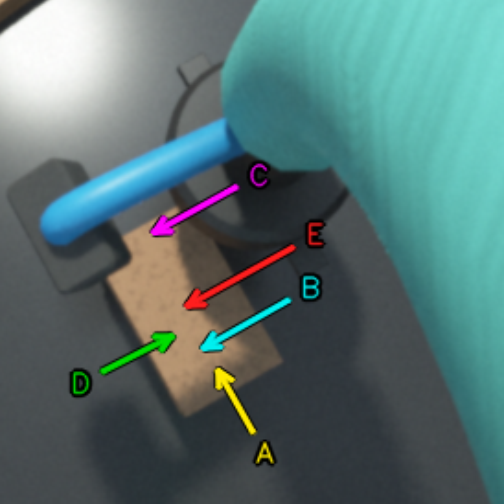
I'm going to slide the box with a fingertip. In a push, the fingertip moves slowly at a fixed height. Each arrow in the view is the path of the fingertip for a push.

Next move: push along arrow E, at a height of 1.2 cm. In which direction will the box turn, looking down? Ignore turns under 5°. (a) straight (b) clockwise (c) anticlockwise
a
